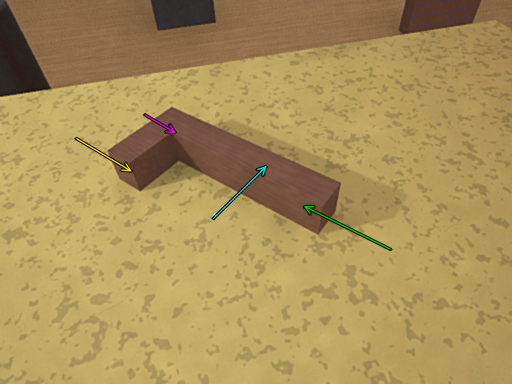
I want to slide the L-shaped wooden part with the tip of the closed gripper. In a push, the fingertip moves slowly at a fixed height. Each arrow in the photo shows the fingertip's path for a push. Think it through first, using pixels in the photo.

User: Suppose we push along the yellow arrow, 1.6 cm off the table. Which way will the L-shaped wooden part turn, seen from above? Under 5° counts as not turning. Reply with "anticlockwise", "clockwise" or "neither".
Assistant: Center of mass: (217, 162)
Path: (76, 138) to (130, 170)
Looking along the push, its line passes 4.4 cm right of the center of mass.
Pushing on the right turns it counterclockwise.
Answer: anticlockwise
